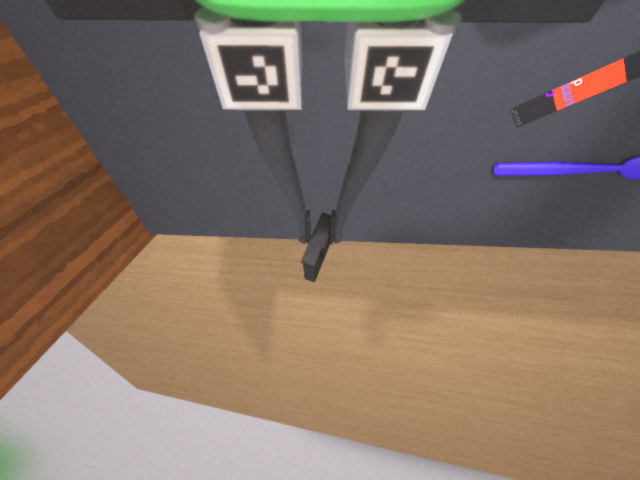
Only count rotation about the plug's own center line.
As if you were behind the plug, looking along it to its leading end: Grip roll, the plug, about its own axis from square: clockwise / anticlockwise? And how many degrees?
Clockwise, 20.9°

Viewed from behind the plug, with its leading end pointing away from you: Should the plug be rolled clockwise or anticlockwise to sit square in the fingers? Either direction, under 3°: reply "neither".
Anticlockwise

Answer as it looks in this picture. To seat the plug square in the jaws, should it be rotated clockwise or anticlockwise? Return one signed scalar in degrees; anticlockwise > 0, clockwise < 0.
20.9

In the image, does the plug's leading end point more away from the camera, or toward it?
Away
